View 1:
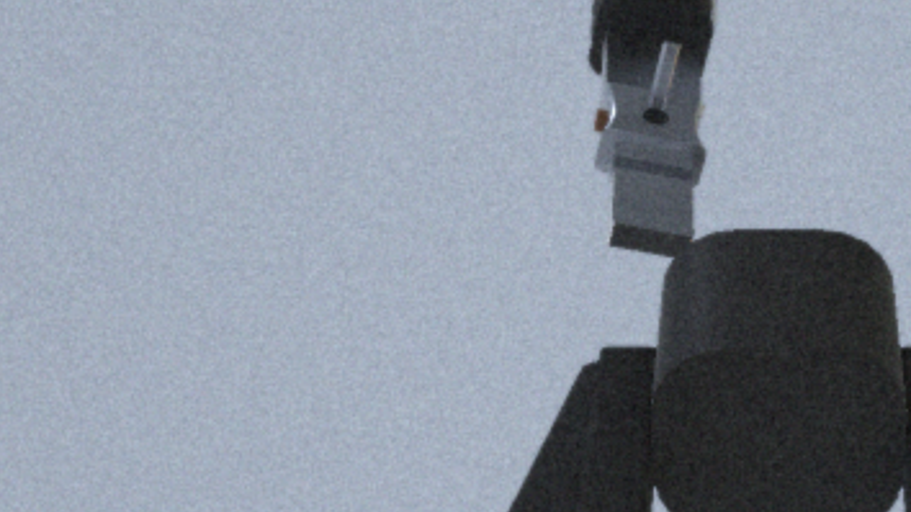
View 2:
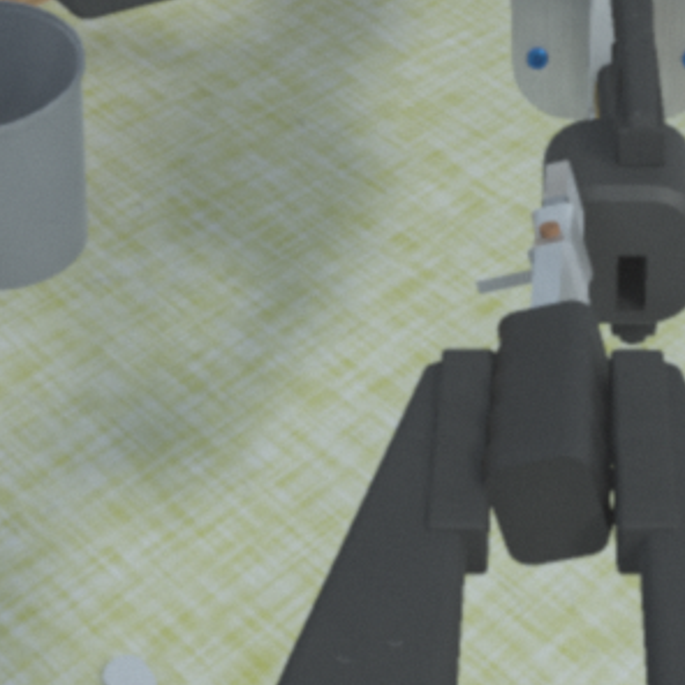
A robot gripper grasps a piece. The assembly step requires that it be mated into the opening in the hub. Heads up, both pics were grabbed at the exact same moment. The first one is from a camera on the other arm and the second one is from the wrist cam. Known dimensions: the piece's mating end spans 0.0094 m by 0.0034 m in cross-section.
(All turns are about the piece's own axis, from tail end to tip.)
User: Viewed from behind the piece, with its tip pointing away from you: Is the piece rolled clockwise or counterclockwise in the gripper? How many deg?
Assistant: counterclockwise, 15 degrees
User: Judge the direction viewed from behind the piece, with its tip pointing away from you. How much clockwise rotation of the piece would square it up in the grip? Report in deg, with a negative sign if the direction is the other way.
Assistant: +15
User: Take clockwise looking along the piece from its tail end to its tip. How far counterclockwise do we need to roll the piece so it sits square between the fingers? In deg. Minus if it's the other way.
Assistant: -15
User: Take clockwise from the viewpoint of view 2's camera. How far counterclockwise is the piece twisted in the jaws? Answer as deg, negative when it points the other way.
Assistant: +15
